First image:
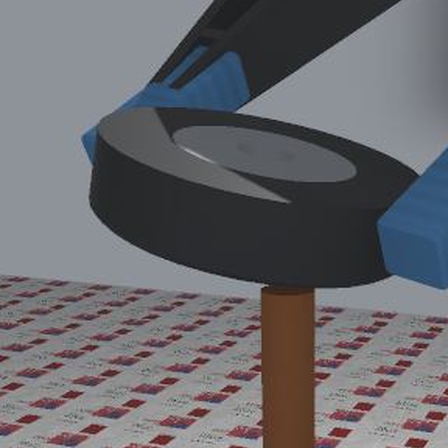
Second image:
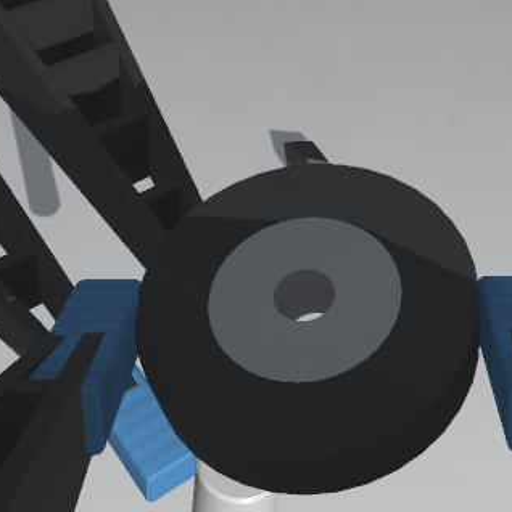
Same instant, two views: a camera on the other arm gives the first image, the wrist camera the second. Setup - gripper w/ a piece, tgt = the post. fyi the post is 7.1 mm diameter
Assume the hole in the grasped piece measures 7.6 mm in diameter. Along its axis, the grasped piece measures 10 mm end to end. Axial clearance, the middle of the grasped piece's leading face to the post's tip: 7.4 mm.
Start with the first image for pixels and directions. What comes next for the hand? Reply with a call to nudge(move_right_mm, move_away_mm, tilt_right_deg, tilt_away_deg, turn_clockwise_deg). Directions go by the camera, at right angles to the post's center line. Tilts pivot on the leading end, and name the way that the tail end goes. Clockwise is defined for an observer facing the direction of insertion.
nudge(4.6, -5.5, -11, 9, 0)
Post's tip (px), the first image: (287, 289)
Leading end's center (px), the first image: (251, 226)
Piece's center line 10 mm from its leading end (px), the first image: (265, 153)
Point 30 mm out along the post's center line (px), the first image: (285, 49)
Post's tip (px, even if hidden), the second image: (256, 355)
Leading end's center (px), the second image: (314, 338)
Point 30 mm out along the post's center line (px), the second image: (277, 219)
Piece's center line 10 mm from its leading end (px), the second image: (304, 295)
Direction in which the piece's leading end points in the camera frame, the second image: [0.12, 0.68, 0.72]
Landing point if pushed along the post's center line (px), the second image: (308, 367)
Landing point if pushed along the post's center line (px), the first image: (252, 280)
